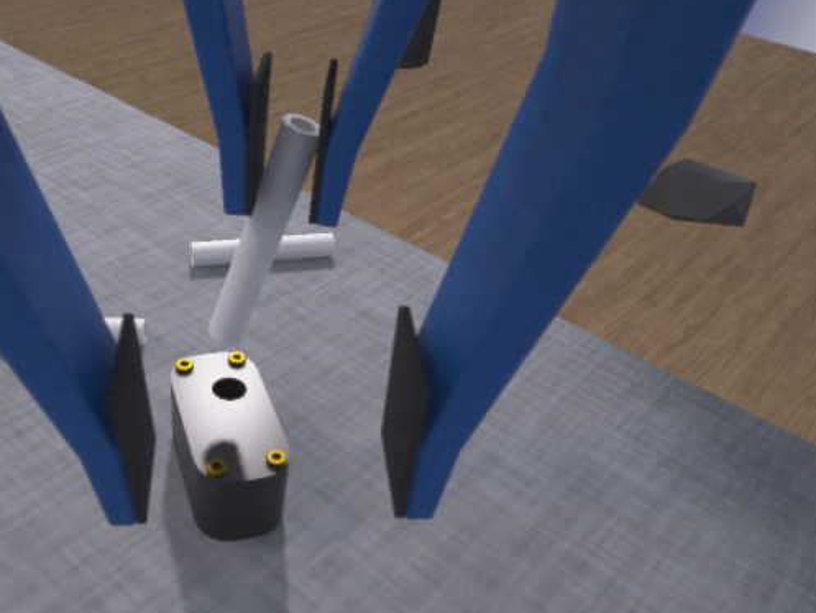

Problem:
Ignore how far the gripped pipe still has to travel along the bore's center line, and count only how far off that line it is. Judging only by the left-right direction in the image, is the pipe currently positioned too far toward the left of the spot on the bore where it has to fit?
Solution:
Yes
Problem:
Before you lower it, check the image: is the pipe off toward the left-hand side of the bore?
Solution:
Yes
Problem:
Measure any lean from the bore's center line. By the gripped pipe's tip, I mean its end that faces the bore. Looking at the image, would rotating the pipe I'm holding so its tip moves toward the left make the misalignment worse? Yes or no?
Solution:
Yes
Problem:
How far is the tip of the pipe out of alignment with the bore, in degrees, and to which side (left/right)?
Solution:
15 degrees, left
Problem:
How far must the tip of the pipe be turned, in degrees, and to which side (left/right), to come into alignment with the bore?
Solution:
15 degrees, right
